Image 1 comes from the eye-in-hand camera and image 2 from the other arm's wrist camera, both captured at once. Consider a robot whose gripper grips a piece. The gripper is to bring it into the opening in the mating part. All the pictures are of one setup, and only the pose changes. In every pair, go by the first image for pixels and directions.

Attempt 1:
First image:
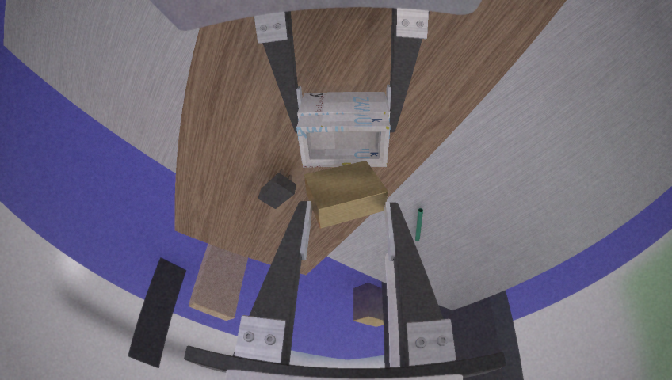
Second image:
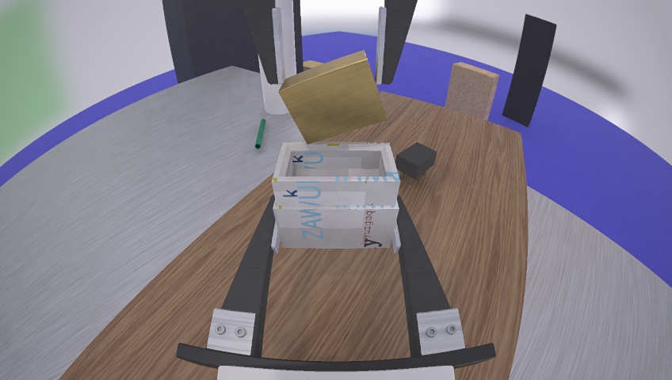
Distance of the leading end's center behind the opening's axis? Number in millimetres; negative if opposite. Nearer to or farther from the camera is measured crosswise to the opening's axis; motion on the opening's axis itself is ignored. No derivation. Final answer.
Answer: 12.7

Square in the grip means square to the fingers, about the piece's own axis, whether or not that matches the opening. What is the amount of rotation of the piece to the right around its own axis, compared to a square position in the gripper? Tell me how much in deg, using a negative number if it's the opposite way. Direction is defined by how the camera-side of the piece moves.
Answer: 1
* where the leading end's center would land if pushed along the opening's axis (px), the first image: (336, 165)
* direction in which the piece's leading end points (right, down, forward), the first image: [-0.32, -0.64, 0.70]
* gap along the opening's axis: 9.6 mm

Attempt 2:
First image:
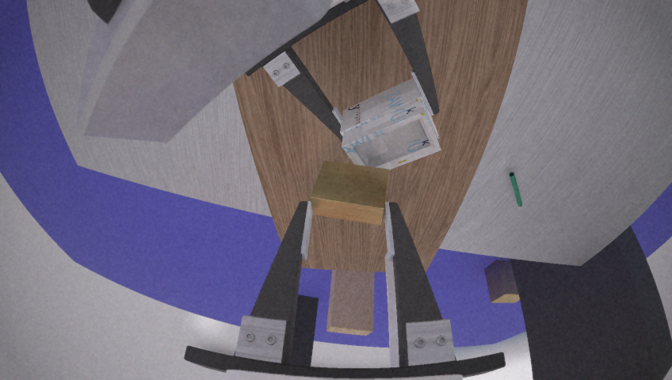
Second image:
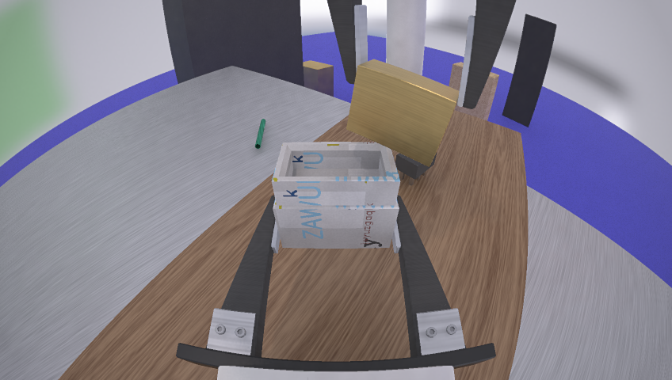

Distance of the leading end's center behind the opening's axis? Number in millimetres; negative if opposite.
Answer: 9.2

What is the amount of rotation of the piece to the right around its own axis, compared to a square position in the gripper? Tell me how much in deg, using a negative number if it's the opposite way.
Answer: 0
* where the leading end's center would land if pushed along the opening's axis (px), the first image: (356, 162)
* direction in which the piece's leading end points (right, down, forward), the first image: [0.22, -0.72, 0.66]
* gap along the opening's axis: 9.9 mm

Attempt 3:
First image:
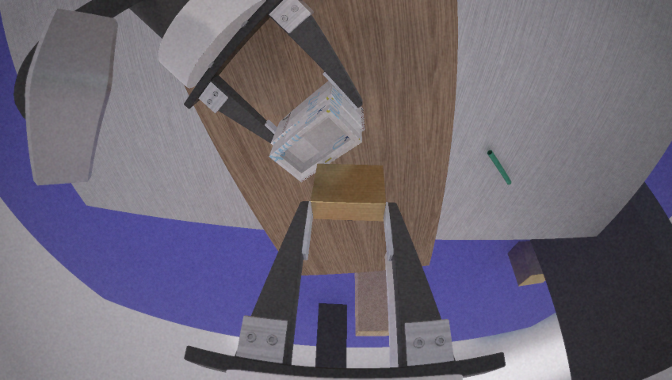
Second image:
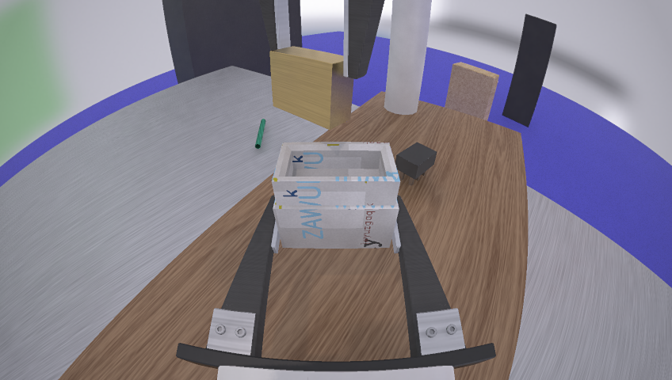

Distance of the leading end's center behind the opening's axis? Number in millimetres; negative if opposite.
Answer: 4.7

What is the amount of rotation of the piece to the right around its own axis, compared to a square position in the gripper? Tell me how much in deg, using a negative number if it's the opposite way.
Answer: 0
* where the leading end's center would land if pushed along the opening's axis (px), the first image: (350, 159)
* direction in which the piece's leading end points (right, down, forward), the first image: [0.07, -0.73, 0.68]
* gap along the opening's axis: 12.5 mm

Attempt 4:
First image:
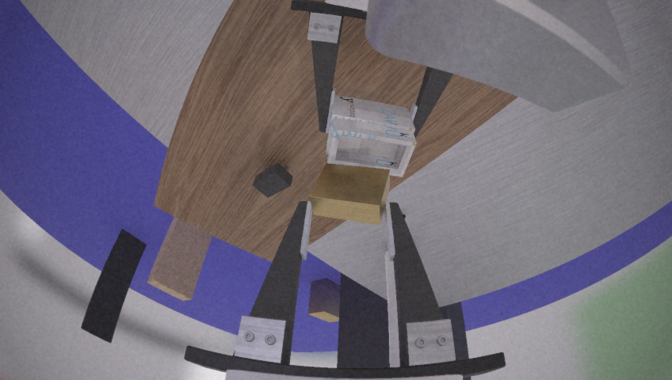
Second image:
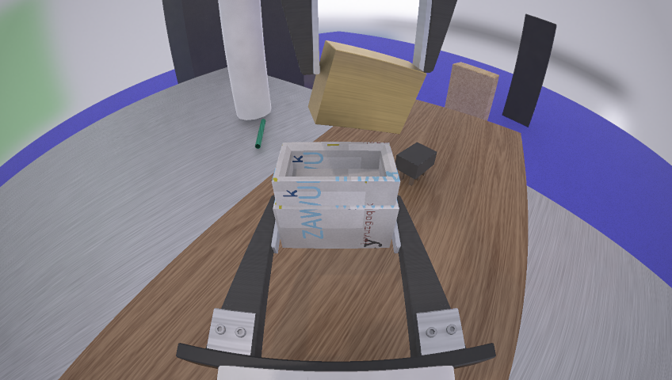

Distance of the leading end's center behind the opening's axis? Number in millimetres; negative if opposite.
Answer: 1.0

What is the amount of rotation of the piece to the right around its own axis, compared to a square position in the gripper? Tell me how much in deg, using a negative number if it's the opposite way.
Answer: -6
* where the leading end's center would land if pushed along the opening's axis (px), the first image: (357, 157)
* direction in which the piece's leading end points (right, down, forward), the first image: [0.31, -0.66, 0.68]
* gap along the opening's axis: 16.4 mm
